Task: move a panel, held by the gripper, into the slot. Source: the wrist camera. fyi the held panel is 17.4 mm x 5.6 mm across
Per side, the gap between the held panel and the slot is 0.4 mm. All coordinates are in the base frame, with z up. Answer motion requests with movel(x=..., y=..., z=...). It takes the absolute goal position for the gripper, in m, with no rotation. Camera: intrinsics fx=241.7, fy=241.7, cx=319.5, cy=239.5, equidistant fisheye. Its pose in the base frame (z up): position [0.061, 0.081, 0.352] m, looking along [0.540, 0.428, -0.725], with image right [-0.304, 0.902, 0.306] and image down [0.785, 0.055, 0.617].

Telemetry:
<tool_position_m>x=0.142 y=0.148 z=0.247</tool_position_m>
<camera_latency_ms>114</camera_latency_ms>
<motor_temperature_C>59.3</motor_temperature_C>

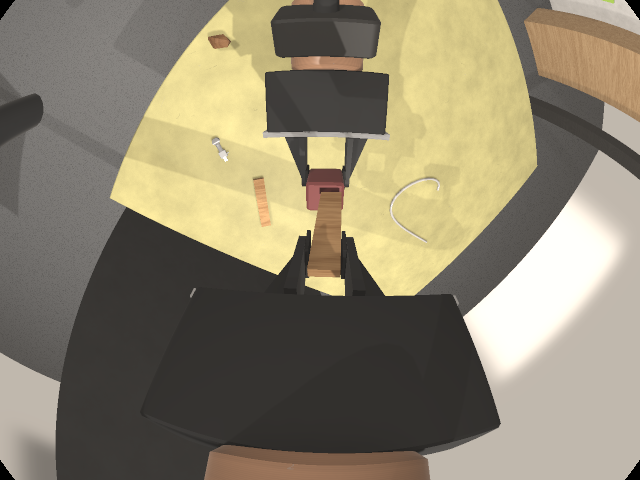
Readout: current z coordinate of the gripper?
0.247 m

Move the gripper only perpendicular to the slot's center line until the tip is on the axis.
movel(x=0.143, y=0.147, z=0.247)
